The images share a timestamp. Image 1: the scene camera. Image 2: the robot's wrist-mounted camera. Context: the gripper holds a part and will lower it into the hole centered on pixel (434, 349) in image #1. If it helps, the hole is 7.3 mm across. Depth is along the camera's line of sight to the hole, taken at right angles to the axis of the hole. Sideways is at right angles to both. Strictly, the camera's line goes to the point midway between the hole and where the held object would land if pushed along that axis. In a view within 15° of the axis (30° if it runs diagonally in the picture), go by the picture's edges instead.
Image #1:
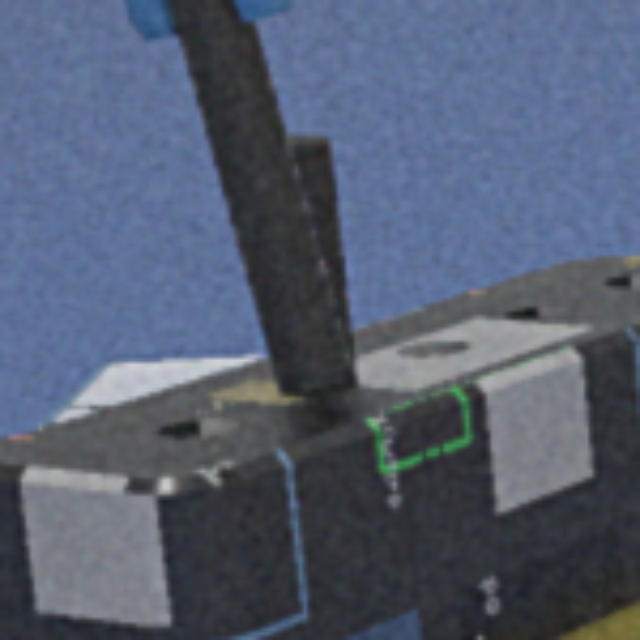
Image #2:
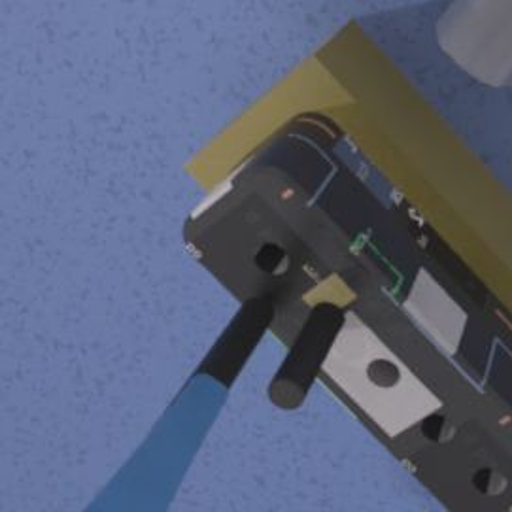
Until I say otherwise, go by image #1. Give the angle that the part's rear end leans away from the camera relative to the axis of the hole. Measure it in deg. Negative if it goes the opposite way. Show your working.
If it were straight, the part would be seen about 77° from end-on
It's seen about 82° from end-on
Its rear end leans 82 - 77 = 5° further from the camera, so its leading end points nearer to the camera
Answer: 5
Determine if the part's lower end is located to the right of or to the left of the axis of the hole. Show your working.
Leading end at (317, 386), hole at (434, 349)
Gap along the axis ≈ 3.1 mm
Pushed straight in, it lands at (321, 419)
Its miss has a component of 120.1 px to the left
Scale that way ≈ 10.78 px/mm
Offset = 120.1 / 10.78 = 11.1 mm
Answer: left
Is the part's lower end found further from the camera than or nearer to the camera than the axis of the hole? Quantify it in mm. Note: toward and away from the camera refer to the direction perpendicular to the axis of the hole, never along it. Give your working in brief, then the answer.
Image #1: leading end at (317, 386), hole at (434, 349)
Image #2: leading end at (257, 312), hole at (383, 373)
Let g be the gap along the axis, d the offset away from image #1's camera, and s the offset to the right in image #1
s ≈ -11.1 mm
In image #1 it looks -2.5 mm out along the axis: 0.98 g + 0.21 d = -2.5
In image #2 it looks -28.1 mm across the axis (right is positive): 0.97 d + 0.23 s = -28.1
Solving: g = 3.1 mm, d = -26.3 mm
Answer: nearer, 26.3 mm
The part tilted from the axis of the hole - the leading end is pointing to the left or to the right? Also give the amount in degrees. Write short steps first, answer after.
Leading end at (317, 386)
30 mm back along its center line: (227, 66)
If it were straight, that would be at (281, 61)
The difference has a component of 54.7 px to the left
At about 11.55 px/mm, that's 54.7 / 11.55 = 4.7 mm
Its rear end leans asin(4.7 / 30) = 9° that way, so its leading end points to the right
Answer: right, 9°
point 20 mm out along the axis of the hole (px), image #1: (414, 149)
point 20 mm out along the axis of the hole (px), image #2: (354, 443)
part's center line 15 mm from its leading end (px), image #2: (232, 349)
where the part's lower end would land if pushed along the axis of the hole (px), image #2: (263, 303)
